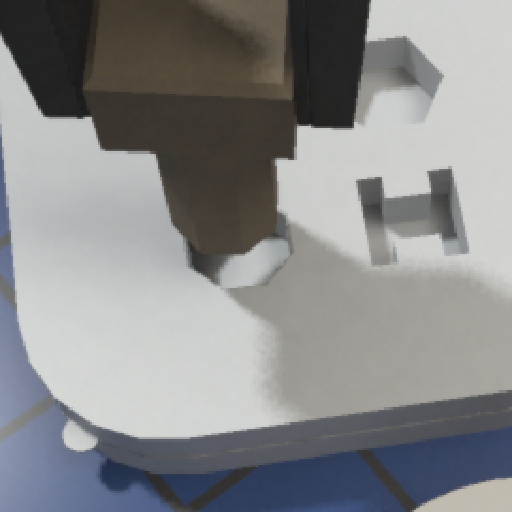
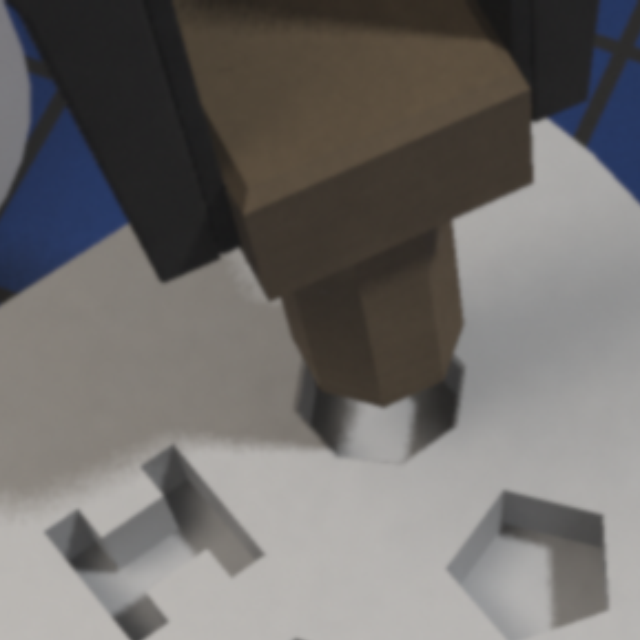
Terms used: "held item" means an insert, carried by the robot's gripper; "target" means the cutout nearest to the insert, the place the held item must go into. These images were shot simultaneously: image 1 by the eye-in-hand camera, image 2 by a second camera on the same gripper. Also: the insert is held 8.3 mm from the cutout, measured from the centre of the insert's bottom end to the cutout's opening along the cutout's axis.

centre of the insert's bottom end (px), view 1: (225, 208)
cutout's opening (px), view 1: (237, 239)
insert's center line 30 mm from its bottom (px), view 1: (202, 52)
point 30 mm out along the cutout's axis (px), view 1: (214, 101)
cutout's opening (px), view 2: (379, 387)
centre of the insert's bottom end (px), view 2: (378, 331)
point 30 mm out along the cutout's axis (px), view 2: (341, 177)
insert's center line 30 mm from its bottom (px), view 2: (332, 99)
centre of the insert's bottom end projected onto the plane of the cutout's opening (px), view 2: (386, 381)
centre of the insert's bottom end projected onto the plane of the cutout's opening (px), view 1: (231, 241)

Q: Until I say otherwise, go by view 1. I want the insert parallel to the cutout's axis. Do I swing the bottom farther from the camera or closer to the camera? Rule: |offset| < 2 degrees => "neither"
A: neither

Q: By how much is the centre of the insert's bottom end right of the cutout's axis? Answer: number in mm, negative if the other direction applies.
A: -0.9

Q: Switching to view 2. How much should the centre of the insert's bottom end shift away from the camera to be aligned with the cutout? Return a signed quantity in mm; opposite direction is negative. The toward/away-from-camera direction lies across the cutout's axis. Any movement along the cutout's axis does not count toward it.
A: -0.5
